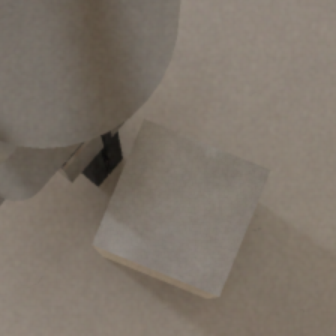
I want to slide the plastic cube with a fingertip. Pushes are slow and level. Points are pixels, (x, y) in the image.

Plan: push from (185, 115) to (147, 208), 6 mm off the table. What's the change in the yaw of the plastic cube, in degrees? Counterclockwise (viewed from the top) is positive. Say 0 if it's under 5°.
32
